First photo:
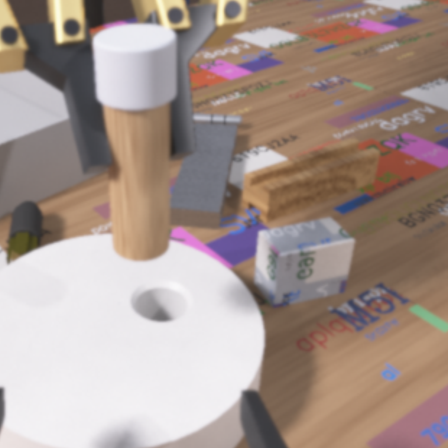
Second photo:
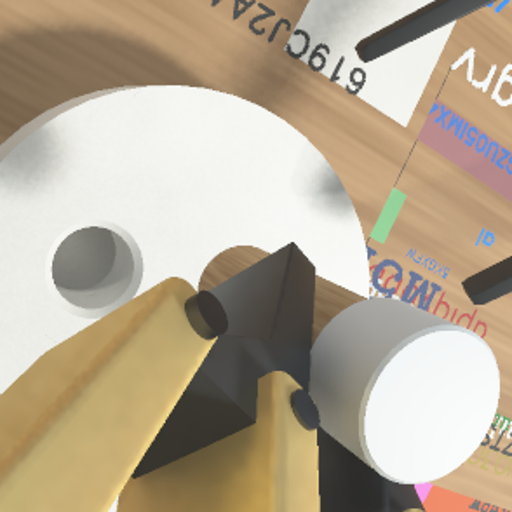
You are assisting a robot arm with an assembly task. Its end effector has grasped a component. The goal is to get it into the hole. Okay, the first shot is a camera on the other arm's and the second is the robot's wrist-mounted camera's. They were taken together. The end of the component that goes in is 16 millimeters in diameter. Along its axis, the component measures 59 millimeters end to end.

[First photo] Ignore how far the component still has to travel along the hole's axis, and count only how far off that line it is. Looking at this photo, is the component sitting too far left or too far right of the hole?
It's sitting too far left.
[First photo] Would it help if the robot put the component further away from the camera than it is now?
Yes
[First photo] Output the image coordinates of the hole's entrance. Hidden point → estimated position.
[161, 300]
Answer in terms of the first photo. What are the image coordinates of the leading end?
[140, 244]
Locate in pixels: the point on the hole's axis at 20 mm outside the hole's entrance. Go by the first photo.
[161, 252]
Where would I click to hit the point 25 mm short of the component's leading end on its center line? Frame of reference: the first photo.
[138, 166]
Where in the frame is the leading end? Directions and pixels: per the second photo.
[241, 290]
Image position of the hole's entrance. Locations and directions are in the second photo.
[94, 269]
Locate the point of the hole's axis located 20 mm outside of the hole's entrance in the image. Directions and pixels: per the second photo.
[116, 292]
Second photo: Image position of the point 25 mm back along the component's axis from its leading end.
[303, 329]
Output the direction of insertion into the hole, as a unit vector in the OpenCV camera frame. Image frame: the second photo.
[-0.38, -0.11, 0.92]
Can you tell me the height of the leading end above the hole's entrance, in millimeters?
36
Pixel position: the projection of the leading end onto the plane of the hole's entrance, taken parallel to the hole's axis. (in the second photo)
[179, 252]
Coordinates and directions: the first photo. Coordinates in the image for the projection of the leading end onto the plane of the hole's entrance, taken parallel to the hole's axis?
[143, 338]
